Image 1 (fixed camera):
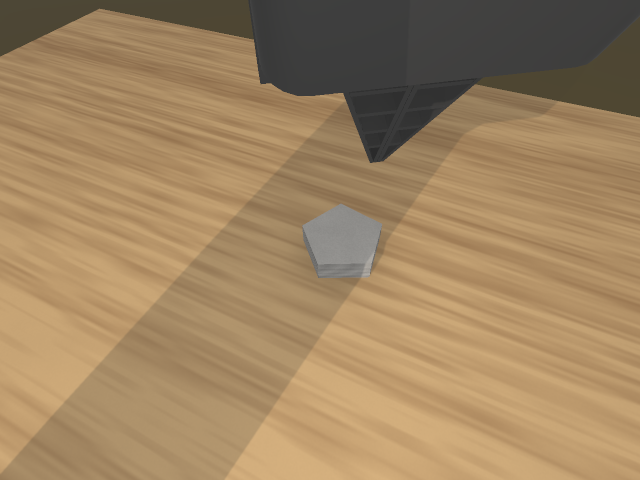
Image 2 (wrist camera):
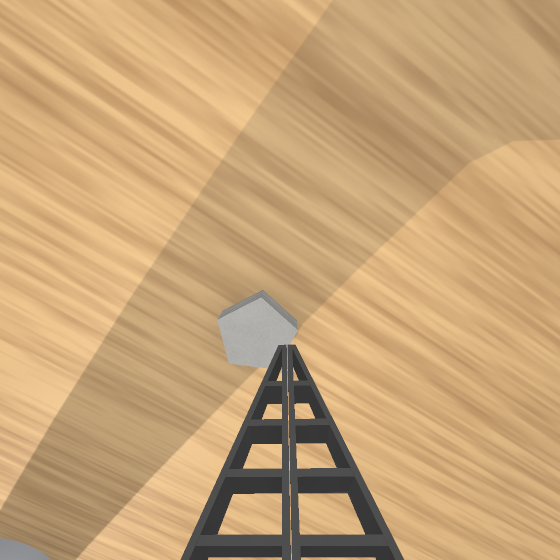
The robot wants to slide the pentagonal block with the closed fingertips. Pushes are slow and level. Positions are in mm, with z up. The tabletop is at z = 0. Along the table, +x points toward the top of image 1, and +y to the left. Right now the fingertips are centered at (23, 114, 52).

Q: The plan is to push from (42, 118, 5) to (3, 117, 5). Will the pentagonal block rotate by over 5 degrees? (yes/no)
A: yes
